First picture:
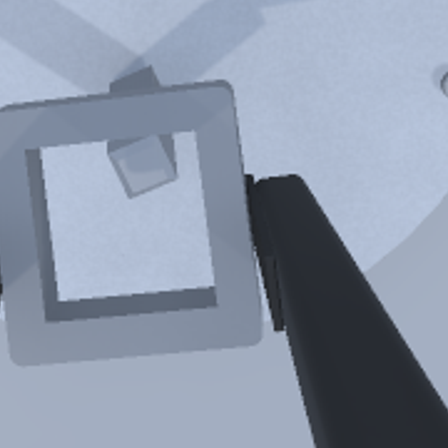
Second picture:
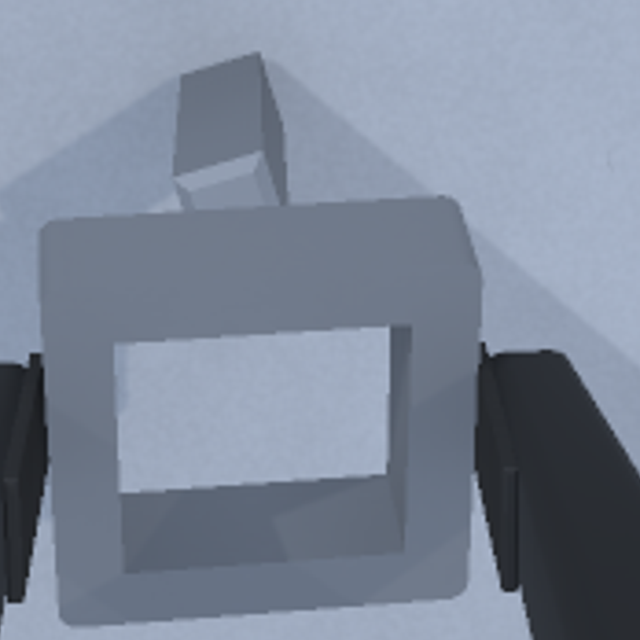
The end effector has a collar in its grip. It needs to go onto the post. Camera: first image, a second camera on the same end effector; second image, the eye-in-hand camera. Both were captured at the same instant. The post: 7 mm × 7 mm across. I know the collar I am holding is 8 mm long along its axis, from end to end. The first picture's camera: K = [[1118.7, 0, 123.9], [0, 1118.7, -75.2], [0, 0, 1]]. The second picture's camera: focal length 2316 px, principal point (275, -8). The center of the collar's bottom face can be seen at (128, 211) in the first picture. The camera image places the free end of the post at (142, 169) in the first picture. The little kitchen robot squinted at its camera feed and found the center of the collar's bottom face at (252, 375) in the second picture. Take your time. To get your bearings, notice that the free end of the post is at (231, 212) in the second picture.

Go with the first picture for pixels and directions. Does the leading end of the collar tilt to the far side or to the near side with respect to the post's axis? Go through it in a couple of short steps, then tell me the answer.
Leading end at (128, 211)
10 mm back along its center line: (117, 232)
If it were straight, that would be at (128, 255)
The difference has a component of 21.5 px to the near side
At about 9.02 px/mm, that's 21.5 / 9.02 = 2.4 mm
Its tail end leans asin(2.4 / 10) = 14° that way, so its leading end points to the far side
Answer: far side
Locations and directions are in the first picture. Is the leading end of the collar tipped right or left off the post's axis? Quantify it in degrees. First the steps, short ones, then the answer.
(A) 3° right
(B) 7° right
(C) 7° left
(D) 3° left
Leading end at (128, 211)
10 mm back along its center line: (117, 232)
If it were straight, that would be at (128, 255)
The difference has a component of 11.3 px left
At about 9.77 px/mm, that's 11.3 / 9.77 = 1.2 mm
Its tail end leans asin(1.2 / 10) = 7° that way, so its leading end points right
Answer: B
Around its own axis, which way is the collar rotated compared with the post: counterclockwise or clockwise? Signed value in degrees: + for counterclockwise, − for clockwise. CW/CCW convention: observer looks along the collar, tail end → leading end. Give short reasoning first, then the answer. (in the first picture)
Across its leading end, its midline runs from (12, 223) to (248, 199)
Matched to the post, that would run from (20, 256) to (238, 165)
So it's rolled about 16° clockwise
Answer: -16
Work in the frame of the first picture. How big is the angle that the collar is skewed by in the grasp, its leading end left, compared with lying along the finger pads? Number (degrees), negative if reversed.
-5
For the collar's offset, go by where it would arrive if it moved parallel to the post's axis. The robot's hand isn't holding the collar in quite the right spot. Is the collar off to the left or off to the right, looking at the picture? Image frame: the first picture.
It's off to the left.
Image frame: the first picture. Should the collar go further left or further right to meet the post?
right
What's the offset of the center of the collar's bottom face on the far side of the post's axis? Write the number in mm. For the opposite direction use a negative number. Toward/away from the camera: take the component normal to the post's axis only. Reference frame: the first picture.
-4.0
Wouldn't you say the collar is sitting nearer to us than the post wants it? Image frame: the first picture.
Yes
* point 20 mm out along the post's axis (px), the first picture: (145, 243)
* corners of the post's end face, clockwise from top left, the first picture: (117, 161), (152, 146), (167, 178), (133, 193)
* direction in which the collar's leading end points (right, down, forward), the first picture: [0.12, 0.04, 0.99]
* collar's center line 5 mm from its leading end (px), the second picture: (259, 424)
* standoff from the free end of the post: 20.2 mm
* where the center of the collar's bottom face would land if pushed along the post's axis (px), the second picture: (250, 265)
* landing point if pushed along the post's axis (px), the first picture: (128, 141)
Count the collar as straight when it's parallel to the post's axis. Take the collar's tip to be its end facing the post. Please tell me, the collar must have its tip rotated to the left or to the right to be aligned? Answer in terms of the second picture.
To the right.
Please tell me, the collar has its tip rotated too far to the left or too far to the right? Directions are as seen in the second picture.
Too far to the left.
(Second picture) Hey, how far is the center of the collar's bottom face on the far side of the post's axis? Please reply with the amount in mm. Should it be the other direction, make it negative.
4.2
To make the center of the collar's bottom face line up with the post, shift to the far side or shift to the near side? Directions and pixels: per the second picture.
near side
